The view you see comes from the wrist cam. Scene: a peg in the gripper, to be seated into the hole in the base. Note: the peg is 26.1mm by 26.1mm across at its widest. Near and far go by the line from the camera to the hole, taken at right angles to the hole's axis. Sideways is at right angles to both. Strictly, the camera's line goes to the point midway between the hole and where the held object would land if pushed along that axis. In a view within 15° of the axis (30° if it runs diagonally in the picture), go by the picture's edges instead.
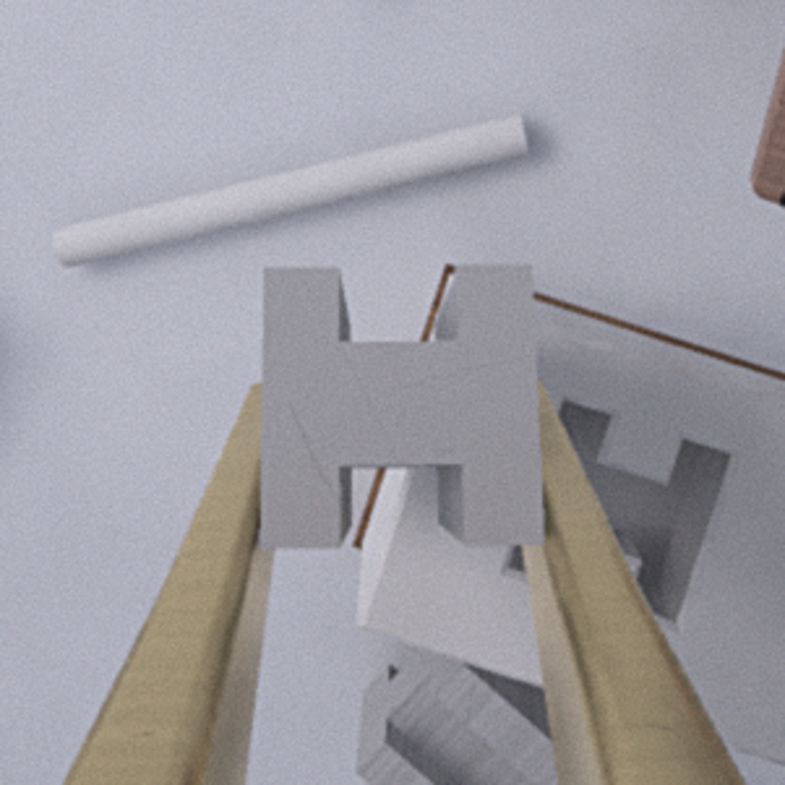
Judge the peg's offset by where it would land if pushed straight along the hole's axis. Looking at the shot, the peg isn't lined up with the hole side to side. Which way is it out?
Left
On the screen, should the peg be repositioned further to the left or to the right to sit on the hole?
It should be repositioned further to the right.
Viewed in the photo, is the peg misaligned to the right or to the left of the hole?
Left
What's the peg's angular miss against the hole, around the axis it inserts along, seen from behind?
19 degrees counterclockwise
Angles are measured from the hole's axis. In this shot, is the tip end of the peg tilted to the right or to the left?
It's tilted to the left.
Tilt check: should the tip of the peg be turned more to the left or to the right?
right
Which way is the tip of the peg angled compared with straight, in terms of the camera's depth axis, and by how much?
Away from the camera, 14°
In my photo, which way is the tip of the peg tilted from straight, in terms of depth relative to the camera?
Away from the camera
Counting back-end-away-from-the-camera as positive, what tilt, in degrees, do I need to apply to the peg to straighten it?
14 degrees
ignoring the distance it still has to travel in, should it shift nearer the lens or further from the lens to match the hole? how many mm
further from the lens, 27.3 mm
